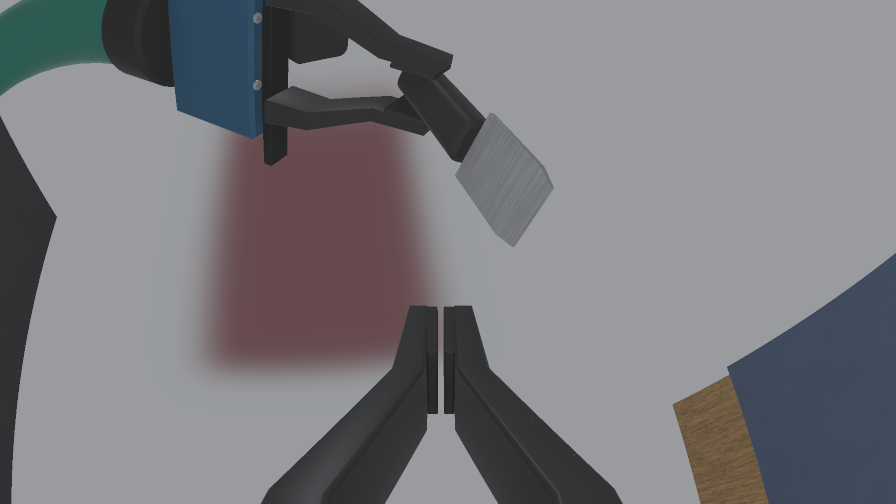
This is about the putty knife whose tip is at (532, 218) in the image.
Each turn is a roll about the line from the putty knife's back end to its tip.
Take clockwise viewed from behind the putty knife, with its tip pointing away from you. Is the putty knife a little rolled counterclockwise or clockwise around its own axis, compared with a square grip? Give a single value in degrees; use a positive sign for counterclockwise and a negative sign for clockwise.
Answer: 17

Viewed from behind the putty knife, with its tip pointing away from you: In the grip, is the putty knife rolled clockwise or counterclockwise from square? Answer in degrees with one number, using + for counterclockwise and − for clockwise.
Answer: 17

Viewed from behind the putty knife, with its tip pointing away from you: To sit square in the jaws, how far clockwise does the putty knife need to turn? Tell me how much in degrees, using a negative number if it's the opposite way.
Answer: 17
